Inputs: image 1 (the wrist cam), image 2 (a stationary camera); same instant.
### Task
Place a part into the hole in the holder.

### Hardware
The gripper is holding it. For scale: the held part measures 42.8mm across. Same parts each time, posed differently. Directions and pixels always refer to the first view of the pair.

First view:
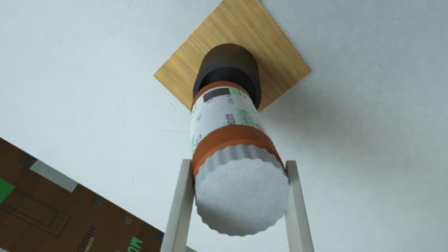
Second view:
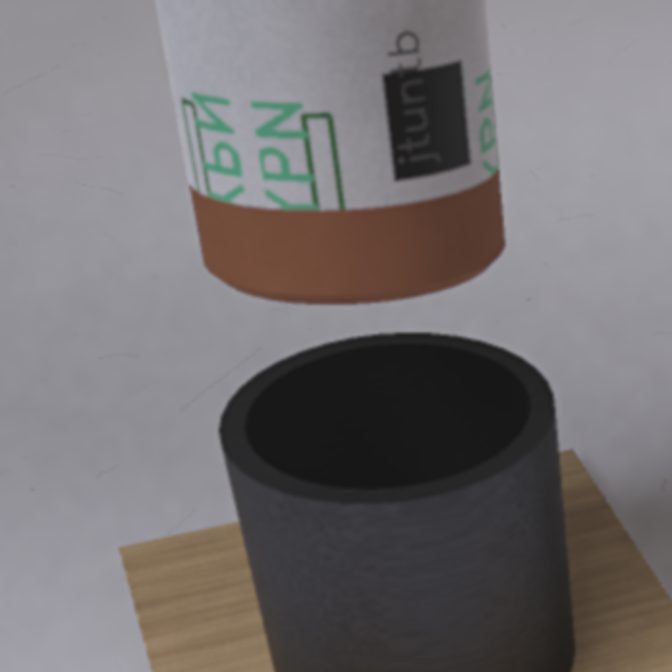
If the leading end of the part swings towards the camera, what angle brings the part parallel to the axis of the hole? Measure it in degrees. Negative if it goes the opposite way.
+4

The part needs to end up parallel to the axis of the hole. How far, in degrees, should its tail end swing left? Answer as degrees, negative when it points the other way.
+8

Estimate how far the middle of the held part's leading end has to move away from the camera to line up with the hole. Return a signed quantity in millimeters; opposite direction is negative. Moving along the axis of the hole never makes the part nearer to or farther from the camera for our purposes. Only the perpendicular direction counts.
-0.6

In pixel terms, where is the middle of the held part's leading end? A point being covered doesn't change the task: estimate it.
(221, 111)

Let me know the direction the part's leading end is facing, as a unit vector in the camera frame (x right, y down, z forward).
[-0.10, -0.55, 0.83]

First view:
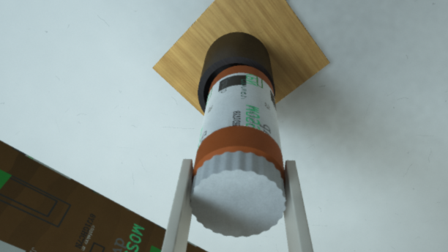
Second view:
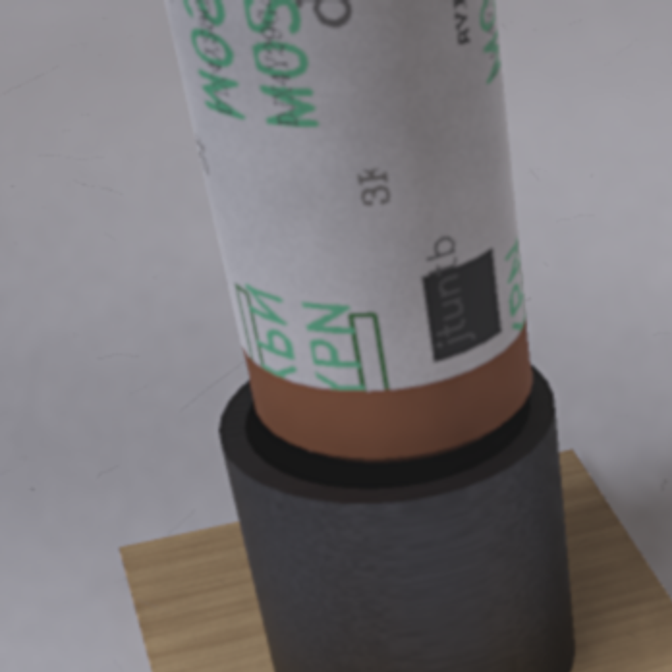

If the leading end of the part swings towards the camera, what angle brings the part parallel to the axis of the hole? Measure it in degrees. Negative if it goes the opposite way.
0

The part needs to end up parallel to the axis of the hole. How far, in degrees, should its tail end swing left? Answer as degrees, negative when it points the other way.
-1

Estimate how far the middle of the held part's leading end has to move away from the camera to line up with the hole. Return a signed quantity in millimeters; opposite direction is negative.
+0.3

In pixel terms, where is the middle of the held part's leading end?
(241, 96)

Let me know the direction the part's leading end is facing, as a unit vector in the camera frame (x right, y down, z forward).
[0.05, -0.67, 0.74]

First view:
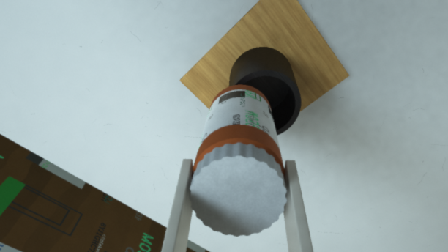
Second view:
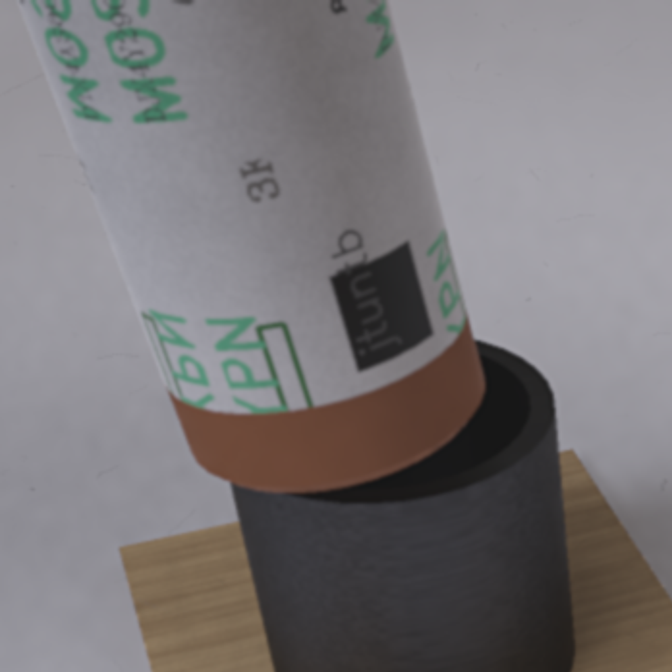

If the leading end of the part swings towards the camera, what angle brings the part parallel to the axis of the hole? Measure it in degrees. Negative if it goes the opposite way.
+8

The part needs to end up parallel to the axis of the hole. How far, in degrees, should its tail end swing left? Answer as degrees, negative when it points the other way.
0

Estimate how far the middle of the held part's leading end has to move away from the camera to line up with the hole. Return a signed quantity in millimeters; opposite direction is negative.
-1.1

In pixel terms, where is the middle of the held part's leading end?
(240, 115)

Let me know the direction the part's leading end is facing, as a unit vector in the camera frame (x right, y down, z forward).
[0.05, -0.53, 0.85]

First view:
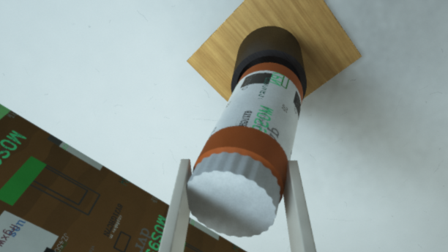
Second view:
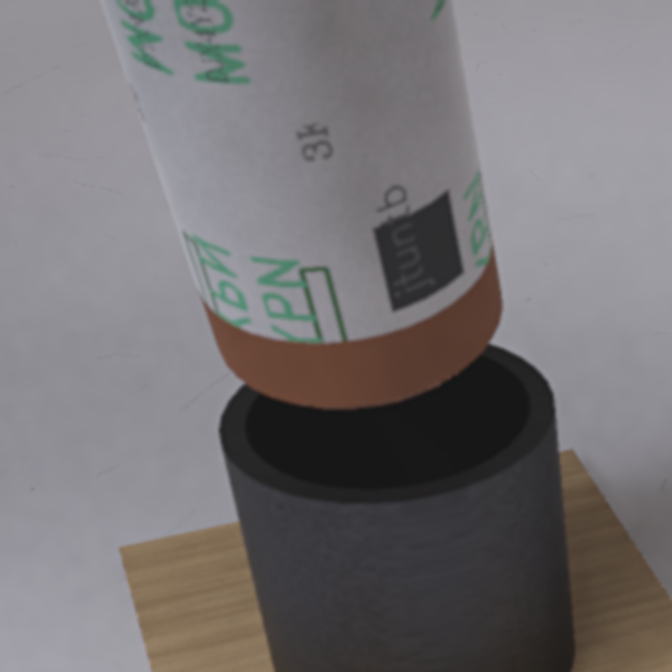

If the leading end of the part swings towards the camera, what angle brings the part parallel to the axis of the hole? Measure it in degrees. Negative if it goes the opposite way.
-1

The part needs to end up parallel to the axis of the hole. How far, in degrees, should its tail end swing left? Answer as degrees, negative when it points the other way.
-9

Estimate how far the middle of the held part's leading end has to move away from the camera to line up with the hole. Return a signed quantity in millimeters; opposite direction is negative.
+2.7

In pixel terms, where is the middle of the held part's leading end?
(269, 93)

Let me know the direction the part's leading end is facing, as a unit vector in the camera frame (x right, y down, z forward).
[0.27, -0.67, 0.69]
